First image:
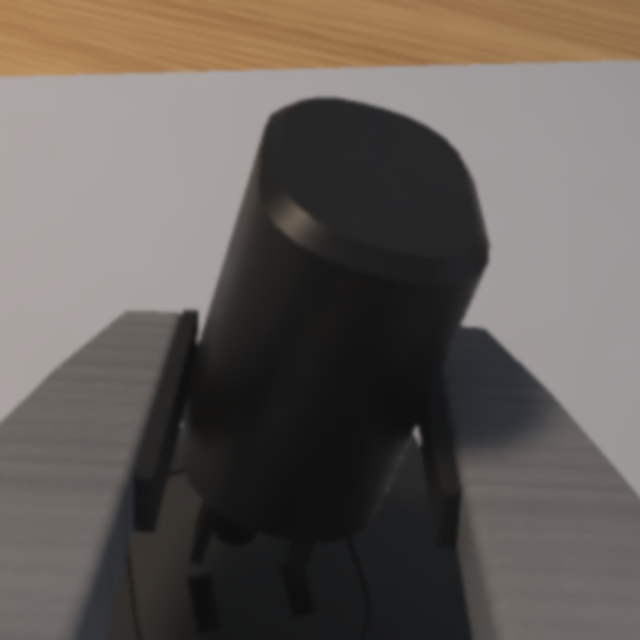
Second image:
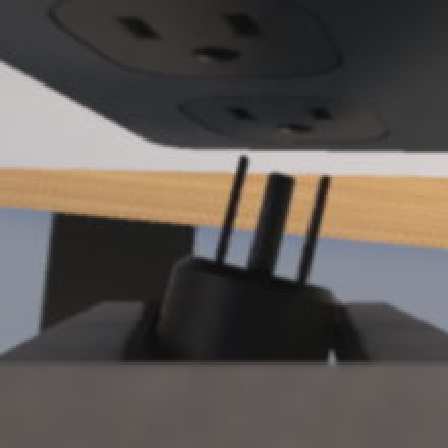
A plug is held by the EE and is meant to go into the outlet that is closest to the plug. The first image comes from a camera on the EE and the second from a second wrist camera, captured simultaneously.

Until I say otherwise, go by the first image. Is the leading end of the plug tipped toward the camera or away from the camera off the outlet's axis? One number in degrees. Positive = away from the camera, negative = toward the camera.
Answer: -3
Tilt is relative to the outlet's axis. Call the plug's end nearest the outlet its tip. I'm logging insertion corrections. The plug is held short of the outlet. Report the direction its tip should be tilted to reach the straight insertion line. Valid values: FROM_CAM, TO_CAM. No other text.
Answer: FROM_CAM
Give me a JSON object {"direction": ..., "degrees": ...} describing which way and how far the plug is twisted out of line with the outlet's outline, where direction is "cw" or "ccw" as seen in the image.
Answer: {"direction": "cw", "degrees": 16}
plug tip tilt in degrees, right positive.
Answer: -10
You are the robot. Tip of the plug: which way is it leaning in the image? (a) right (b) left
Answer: b
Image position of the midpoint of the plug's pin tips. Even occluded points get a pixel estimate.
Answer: (248, 523)
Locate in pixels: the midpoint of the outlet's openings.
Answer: (244, 561)
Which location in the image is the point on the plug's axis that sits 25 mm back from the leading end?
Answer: (298, 384)
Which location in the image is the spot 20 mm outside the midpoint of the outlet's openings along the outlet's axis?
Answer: (255, 459)
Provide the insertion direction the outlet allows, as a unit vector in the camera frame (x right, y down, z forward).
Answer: [-0.10, 0.87, 0.48]
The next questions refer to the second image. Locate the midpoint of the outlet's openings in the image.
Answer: (286, 121)
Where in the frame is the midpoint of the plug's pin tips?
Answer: (284, 170)
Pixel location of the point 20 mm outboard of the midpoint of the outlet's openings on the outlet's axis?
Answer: (279, 245)
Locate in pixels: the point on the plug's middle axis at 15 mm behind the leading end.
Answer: (262, 263)
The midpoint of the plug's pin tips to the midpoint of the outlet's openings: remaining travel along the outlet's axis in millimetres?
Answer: 8 mm
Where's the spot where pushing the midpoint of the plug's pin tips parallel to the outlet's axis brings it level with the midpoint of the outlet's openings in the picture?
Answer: (286, 120)
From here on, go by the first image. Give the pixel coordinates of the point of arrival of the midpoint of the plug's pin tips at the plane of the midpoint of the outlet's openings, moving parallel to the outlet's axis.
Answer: (243, 563)
